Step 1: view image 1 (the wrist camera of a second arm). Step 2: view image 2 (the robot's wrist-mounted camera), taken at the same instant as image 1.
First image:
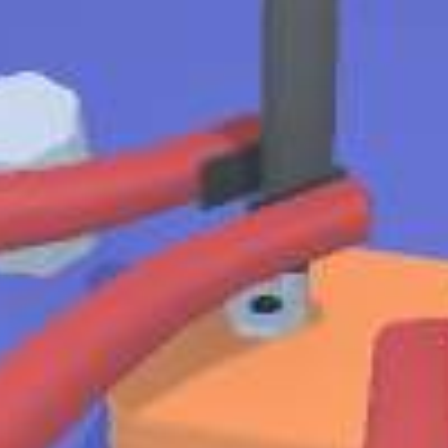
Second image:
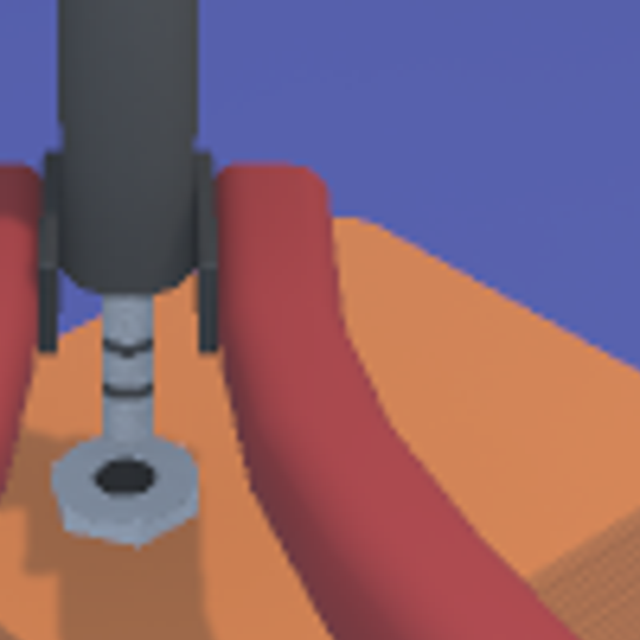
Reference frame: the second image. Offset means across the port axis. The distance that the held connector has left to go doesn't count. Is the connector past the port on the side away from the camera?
Yes

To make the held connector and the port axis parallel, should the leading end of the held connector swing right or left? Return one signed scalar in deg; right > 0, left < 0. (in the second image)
2

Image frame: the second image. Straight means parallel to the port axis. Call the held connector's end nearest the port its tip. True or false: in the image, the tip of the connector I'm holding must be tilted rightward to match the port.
True
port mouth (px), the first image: (266, 305)
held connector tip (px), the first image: (294, 293)
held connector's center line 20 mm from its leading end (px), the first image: (297, 158)
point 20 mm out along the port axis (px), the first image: (264, 167)
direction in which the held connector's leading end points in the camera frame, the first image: [-0.07, 0.85, 0.52]
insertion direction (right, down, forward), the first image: [-0.04, 0.87, 0.50]
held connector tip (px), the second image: (128, 437)
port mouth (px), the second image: (124, 477)
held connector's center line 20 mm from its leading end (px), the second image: (128, 182)
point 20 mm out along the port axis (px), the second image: (113, 219)
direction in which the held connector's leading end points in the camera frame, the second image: [0.00, 0.90, 0.44]
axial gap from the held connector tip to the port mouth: 0.2 mm
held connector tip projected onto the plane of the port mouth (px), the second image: (128, 439)
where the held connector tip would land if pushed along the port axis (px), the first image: (294, 294)

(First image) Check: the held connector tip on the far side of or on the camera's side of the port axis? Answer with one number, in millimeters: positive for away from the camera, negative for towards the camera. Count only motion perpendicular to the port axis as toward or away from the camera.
2.2

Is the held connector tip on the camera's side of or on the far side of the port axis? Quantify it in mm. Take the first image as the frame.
2.2 mm to the far side
